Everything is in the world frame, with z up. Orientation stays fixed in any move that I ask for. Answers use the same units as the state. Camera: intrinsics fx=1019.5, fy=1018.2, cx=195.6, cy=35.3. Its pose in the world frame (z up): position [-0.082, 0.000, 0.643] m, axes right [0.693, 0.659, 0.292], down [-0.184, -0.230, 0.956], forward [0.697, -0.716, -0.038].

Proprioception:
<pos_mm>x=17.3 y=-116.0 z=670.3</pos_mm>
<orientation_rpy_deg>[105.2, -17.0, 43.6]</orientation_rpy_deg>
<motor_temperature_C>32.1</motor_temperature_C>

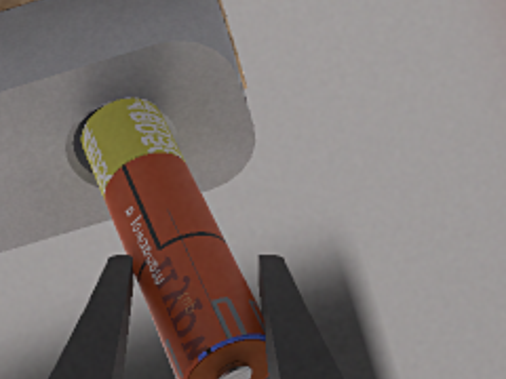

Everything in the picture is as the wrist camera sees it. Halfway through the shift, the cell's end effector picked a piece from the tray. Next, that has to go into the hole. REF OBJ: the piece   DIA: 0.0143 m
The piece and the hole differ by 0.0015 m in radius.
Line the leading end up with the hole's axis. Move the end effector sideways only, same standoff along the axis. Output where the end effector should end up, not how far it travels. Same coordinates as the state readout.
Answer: x=18.7 y=-119.5 z=675.3
